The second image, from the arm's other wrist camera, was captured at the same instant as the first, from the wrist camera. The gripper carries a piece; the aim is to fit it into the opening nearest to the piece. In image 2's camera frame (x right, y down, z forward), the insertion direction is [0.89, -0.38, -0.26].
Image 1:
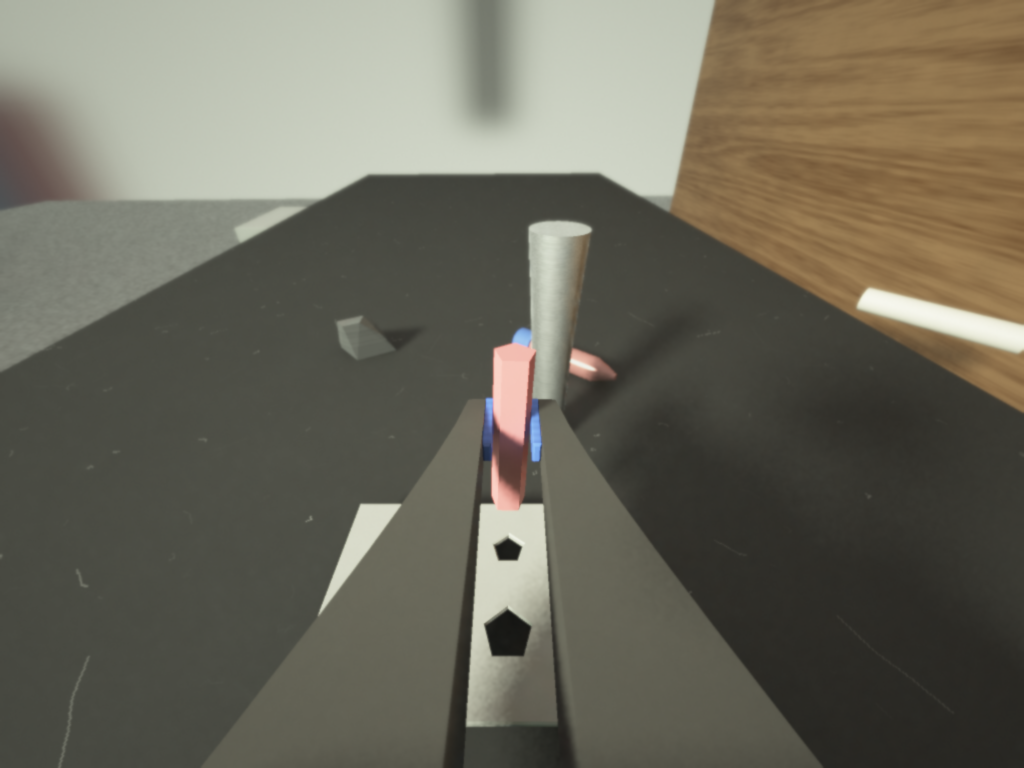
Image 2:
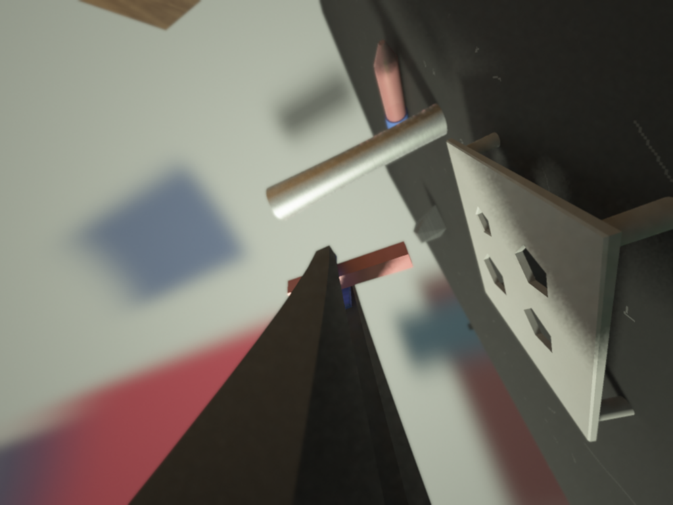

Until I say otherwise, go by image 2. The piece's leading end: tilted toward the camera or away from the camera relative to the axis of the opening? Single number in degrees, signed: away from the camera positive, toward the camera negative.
-1
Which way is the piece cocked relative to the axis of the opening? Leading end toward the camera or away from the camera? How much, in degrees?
Toward, 1 degree
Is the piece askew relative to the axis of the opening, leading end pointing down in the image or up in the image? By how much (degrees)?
Down, 4 degrees
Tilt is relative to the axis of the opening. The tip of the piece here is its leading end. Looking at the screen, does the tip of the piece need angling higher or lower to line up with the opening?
Higher
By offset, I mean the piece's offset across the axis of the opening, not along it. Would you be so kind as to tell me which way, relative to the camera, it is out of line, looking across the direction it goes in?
Toward the camera
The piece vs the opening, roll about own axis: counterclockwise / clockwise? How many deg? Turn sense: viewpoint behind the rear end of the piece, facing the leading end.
0 degrees
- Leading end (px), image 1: (508, 499)
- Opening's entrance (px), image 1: (508, 548)
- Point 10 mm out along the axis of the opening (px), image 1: (508, 530)
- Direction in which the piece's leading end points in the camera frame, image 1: [-0.04, 0.85, 0.53]
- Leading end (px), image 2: (408, 253)
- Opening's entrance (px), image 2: (483, 222)
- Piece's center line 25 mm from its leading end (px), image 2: (346, 273)
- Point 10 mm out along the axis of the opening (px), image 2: (454, 233)
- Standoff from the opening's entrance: 27.2 mm
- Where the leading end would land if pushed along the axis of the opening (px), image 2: (484, 223)
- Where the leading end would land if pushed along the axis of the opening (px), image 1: (508, 550)
